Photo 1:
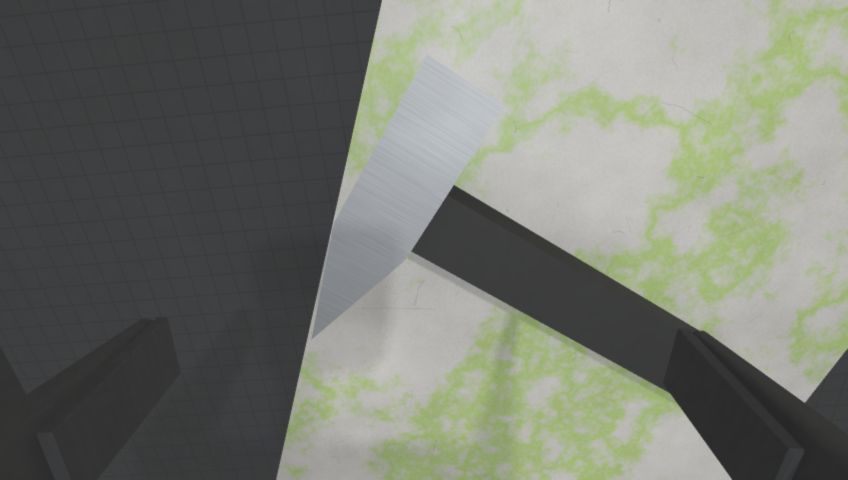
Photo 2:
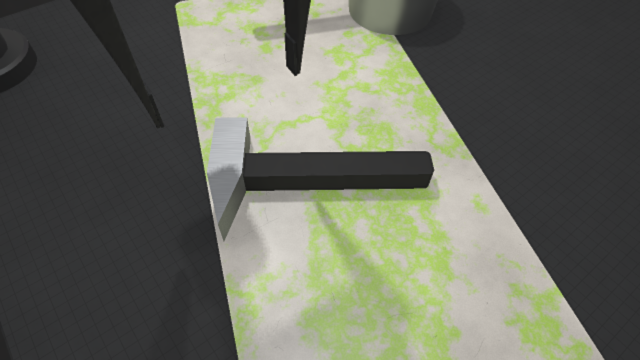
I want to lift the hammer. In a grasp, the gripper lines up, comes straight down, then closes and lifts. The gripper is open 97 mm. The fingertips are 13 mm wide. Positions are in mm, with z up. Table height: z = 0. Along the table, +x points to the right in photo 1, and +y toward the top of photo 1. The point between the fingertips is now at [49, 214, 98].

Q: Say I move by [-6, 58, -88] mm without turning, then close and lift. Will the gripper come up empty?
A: Yes.

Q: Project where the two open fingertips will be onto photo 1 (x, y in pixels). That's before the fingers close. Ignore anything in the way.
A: [259, 38] and [553, 44]
